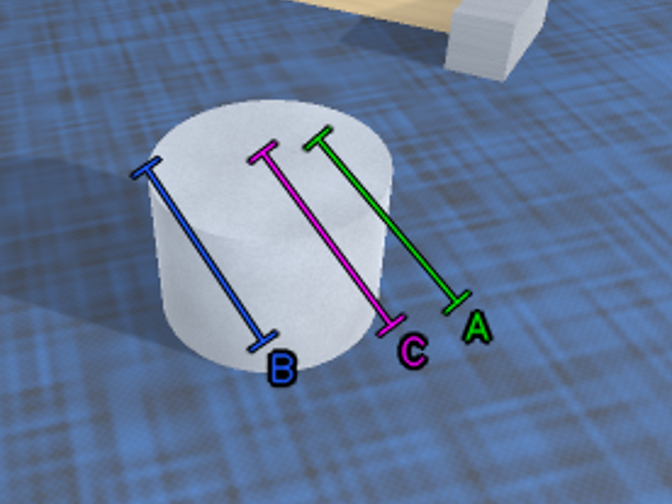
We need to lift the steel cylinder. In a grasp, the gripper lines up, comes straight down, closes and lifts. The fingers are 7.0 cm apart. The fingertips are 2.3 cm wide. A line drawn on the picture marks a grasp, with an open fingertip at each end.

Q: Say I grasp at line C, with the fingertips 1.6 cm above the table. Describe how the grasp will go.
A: It's held firmly, and lifts cleanly.
